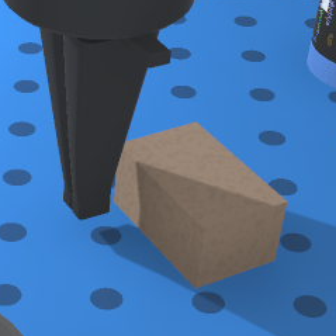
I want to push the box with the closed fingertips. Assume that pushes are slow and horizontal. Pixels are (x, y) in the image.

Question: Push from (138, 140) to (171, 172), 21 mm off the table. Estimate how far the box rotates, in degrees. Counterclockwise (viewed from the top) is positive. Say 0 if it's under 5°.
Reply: 0
